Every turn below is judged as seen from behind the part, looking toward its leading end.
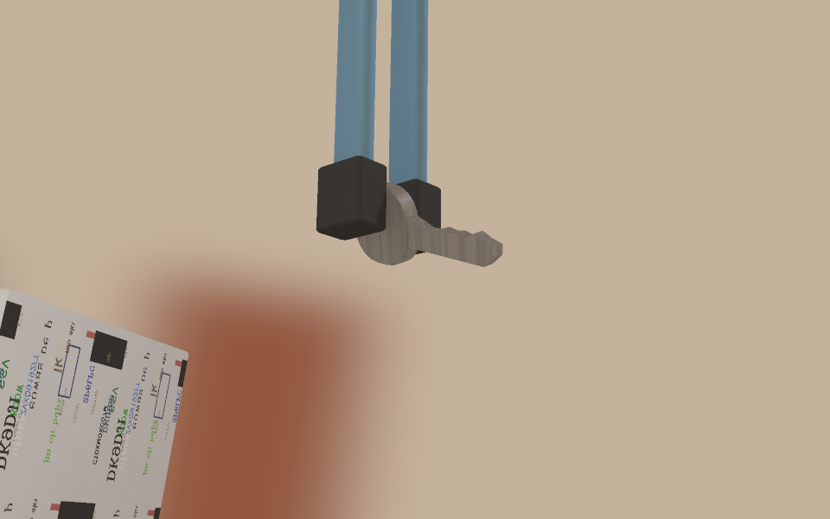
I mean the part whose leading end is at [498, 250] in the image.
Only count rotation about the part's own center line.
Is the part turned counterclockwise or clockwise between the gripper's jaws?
clockwise

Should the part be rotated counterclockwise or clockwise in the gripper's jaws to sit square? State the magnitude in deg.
counterclockwise, 26.9 degrees
